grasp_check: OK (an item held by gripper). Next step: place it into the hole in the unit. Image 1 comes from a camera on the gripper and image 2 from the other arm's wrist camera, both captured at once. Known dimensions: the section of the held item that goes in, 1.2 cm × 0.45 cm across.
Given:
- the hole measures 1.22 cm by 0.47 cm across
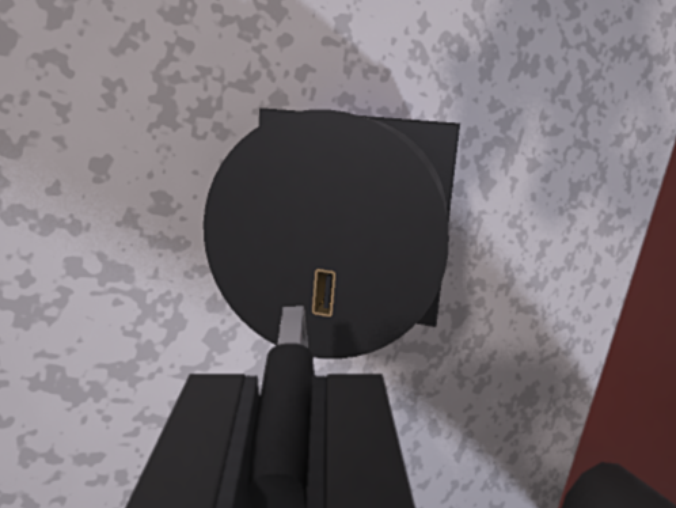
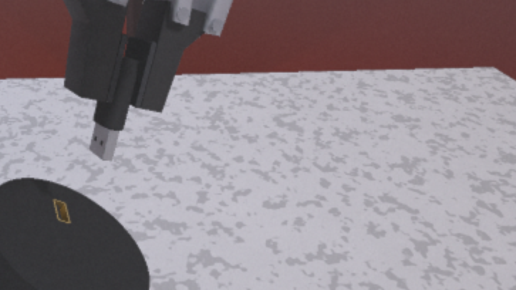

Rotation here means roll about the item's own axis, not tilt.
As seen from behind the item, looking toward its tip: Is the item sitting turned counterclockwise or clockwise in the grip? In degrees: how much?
Counterclockwise, 4°
